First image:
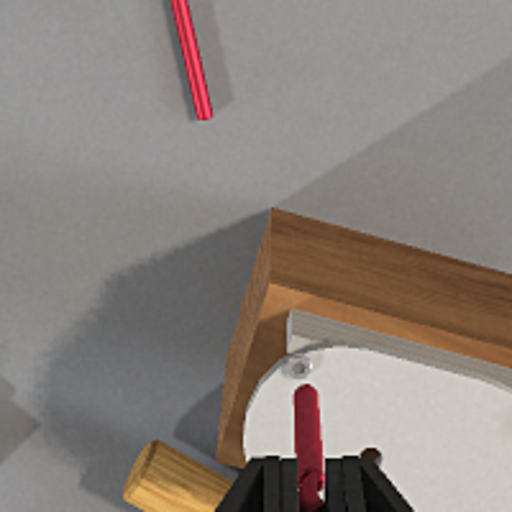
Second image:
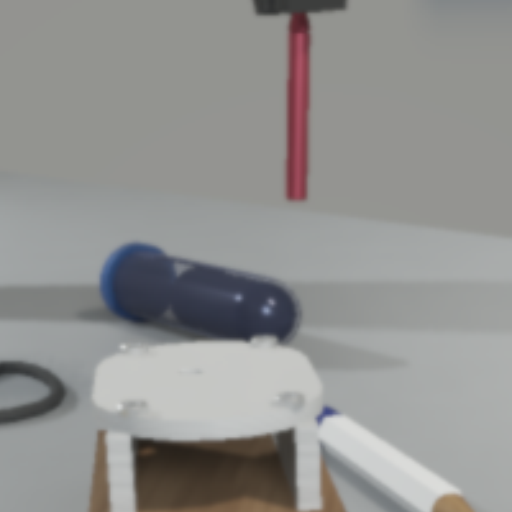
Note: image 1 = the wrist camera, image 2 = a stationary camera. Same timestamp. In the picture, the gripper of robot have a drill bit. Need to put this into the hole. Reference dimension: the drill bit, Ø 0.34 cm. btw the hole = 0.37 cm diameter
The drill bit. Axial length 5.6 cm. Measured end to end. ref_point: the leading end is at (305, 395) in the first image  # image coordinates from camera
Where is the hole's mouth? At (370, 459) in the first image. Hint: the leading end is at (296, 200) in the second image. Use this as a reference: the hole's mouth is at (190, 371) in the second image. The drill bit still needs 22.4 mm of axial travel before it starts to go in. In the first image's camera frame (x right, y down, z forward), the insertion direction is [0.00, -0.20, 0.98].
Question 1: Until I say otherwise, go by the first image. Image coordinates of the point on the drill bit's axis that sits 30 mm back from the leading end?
(311, 503)
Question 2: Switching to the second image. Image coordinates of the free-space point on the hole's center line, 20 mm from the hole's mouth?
(184, 233)
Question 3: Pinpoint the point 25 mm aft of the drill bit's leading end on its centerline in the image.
(299, 31)
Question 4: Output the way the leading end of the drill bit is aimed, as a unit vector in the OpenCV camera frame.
[-0.02, 0.97, 0.24]
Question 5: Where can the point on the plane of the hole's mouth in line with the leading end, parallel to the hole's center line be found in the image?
(300, 343)
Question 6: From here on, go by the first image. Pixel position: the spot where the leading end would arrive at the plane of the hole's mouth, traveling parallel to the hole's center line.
(302, 330)
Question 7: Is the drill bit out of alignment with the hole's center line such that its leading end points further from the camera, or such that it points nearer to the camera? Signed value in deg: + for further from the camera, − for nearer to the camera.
2.9
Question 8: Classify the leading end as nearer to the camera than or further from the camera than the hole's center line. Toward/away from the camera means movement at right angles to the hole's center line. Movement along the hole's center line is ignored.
nearer
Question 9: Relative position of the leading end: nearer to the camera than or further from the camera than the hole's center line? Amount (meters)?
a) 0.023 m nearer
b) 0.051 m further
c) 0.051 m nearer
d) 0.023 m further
a
